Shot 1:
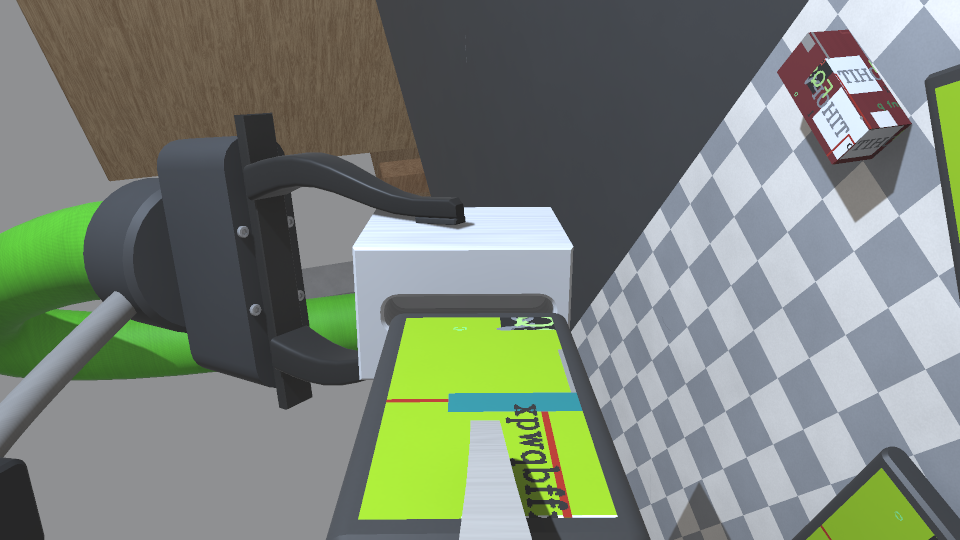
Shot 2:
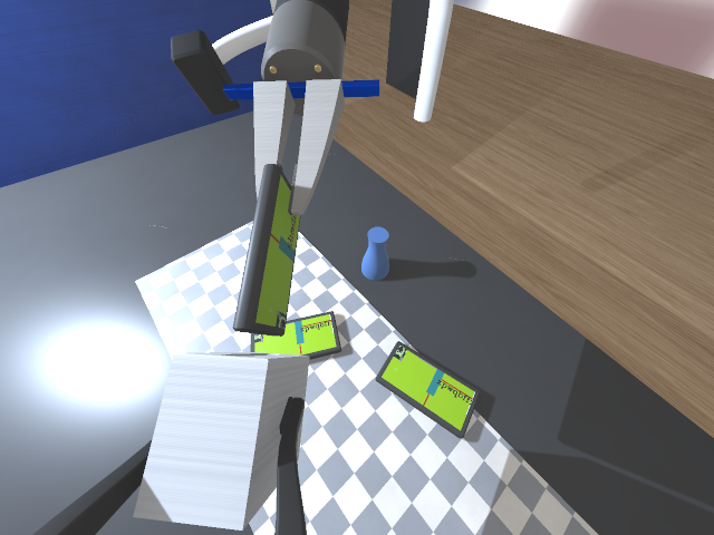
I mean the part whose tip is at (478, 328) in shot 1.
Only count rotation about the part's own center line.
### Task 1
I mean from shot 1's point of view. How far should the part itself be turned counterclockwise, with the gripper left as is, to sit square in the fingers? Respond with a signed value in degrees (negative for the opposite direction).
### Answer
0
